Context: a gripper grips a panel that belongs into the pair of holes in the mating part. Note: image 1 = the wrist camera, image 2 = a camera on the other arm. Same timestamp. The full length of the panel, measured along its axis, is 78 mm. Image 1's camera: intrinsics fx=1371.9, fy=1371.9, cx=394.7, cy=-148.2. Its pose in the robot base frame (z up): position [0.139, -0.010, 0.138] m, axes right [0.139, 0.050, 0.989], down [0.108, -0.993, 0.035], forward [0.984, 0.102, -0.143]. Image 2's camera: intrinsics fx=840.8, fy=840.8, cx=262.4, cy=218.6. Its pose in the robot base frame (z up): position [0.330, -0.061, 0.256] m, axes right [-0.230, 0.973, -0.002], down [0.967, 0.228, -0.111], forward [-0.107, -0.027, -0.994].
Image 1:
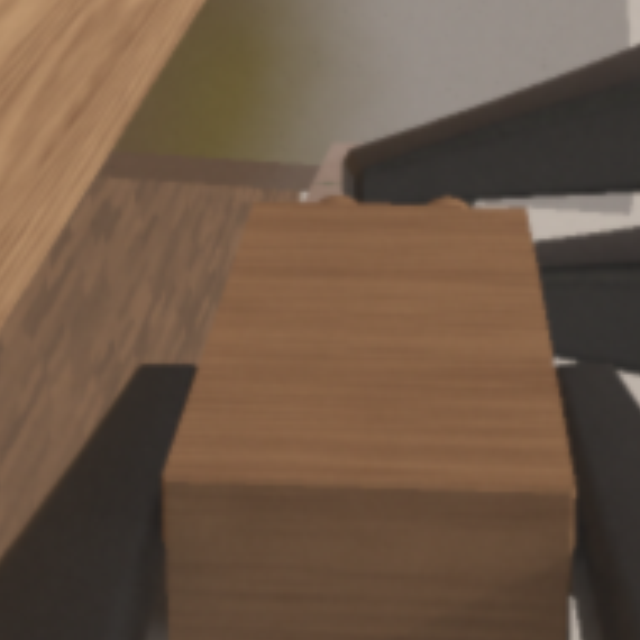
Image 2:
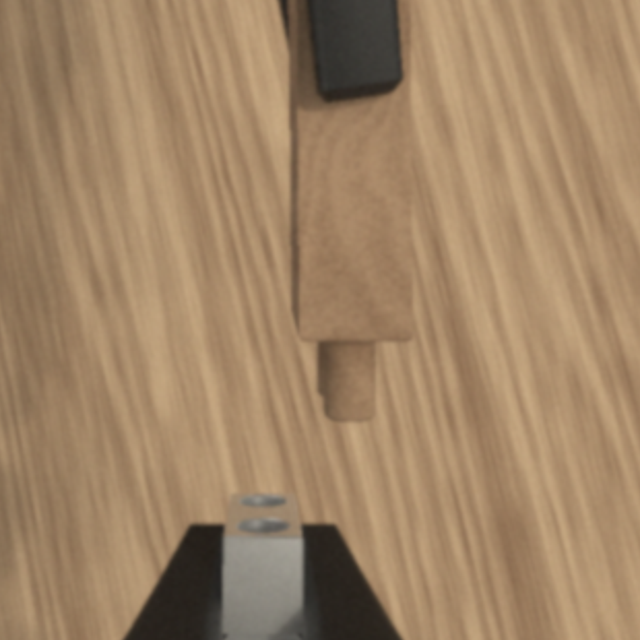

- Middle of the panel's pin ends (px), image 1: [392, 221]
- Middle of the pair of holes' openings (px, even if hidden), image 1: [382, 258]
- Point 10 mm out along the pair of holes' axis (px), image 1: [373, 285]
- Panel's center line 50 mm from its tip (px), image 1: [379, 403]
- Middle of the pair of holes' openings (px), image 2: [262, 512]
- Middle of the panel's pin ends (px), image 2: [344, 405]
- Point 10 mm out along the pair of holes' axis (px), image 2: [262, 453]
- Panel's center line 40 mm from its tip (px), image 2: [342, 170]
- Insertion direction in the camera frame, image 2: [0.00, 1.00, -0.08]
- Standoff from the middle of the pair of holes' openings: 18.7 mm
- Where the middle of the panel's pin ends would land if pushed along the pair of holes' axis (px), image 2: [345, 518]
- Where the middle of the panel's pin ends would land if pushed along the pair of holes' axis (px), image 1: [406, 176]
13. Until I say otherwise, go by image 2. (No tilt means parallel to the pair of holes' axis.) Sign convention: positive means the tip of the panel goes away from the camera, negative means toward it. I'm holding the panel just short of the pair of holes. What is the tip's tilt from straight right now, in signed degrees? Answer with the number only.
5
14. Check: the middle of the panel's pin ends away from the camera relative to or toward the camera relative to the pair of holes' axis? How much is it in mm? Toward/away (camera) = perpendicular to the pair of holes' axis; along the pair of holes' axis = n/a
Toward, 3.1 mm
